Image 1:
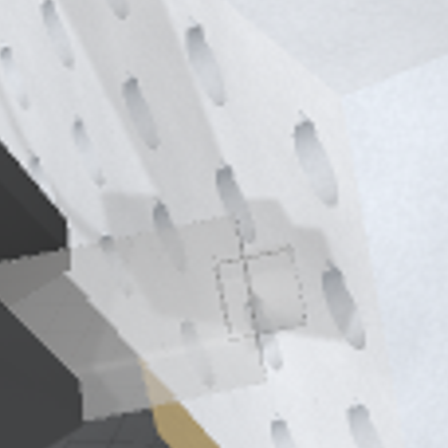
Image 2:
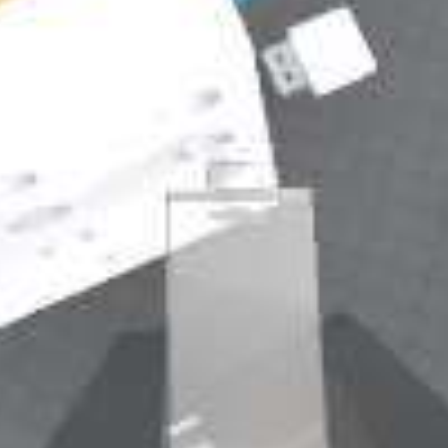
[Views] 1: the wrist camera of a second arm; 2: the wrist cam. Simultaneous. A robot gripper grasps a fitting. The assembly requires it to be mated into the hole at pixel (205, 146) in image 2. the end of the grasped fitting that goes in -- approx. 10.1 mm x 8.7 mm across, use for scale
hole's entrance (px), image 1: [343, 310]
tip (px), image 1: [299, 286]
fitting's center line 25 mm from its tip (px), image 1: [70, 334]
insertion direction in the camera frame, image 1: [0.80, -0.36, 0.47]
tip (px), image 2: [236, 158]
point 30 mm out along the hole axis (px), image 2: [285, 333]
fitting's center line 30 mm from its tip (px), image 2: [244, 378]
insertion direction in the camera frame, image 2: [-0.37, -0.81, 0.45]
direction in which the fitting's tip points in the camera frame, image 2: [-0.01, -0.90, 0.43]
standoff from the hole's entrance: 6.0 mm
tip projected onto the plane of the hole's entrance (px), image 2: [220, 122]
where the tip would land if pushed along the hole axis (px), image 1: [346, 265]
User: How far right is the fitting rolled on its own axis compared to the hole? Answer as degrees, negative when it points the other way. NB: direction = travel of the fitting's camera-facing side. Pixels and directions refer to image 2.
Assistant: 7
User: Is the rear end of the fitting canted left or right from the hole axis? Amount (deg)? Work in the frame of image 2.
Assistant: left, 21 degrees
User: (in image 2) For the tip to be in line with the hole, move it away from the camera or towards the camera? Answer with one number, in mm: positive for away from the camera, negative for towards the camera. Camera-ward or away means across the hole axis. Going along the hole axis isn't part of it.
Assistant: 8.2
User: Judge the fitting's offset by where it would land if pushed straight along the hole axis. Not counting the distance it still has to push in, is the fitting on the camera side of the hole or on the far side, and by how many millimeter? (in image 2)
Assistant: On the camera side, 8.2 mm.
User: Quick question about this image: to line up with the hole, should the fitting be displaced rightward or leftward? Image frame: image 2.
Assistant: It should be displaced leftward.
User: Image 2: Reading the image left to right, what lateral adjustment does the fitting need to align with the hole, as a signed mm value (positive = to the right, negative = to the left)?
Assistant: -3.6 mm
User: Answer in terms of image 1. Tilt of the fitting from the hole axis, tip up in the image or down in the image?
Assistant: down
